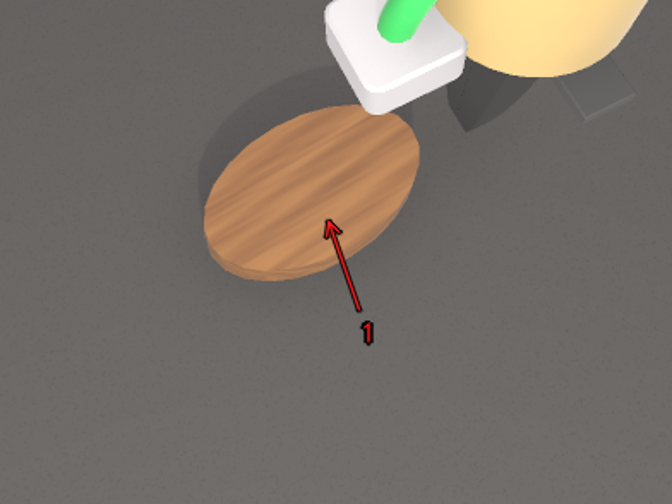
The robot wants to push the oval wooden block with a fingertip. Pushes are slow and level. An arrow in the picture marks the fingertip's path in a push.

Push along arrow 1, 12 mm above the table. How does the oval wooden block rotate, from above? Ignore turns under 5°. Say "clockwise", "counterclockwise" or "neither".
neither
